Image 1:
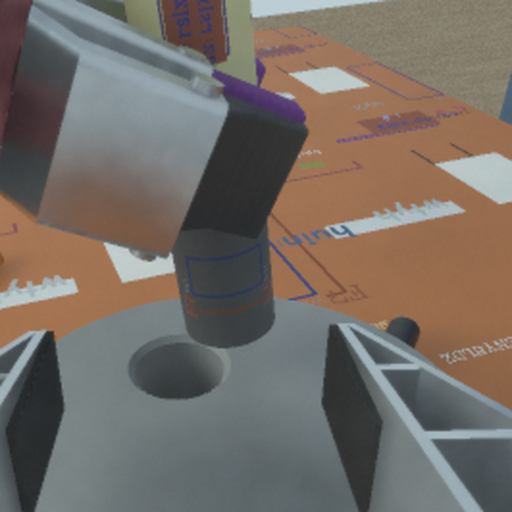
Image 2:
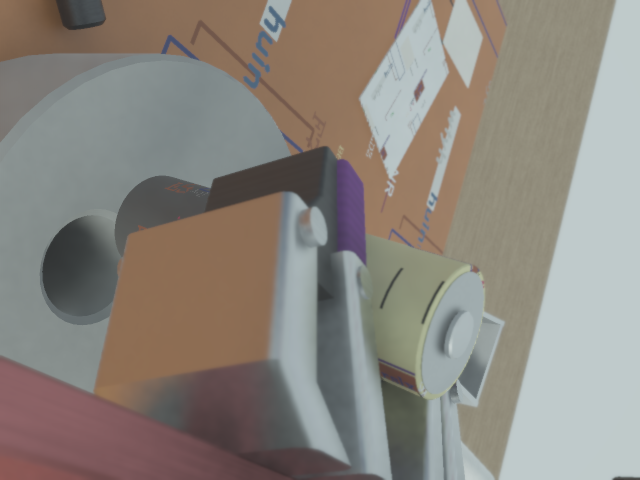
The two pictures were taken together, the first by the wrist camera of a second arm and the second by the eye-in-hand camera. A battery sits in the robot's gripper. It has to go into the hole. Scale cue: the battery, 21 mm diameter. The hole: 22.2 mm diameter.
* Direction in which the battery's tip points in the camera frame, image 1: [0.16, 0.74, 0.65]
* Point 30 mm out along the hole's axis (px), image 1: x=172, y=256
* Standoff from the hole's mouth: 11.1 mm
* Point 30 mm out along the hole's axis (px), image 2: x=194, y=296

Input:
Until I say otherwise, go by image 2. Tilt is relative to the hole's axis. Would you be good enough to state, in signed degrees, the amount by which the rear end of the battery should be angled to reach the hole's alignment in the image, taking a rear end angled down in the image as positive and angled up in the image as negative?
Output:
-6°

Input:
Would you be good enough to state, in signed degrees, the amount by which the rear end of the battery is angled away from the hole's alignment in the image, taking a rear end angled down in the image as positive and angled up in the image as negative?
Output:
+6°
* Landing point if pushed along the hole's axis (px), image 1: x=230, y=358
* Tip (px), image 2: x=156, y=224
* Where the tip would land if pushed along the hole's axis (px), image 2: x=121, y=216

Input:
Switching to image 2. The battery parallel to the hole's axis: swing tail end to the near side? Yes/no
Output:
No

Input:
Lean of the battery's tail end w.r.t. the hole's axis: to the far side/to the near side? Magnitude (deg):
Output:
Near side, 2°
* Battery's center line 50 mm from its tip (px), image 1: x=200, y=102
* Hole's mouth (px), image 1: x=179, y=365
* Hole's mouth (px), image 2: x=93, y=267
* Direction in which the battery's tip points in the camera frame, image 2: [-0.78, -0.25, 0.58]
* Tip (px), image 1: x=230, y=321

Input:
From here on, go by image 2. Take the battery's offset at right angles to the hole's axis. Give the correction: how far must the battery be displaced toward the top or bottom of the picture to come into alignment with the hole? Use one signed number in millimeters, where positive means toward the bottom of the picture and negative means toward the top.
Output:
+12.1 mm

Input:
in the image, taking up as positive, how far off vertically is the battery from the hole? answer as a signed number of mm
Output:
+12.1 mm

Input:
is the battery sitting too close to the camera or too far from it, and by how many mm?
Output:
too far from the camera, 3.6 mm

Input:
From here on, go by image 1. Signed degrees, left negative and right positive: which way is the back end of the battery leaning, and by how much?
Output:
-6°
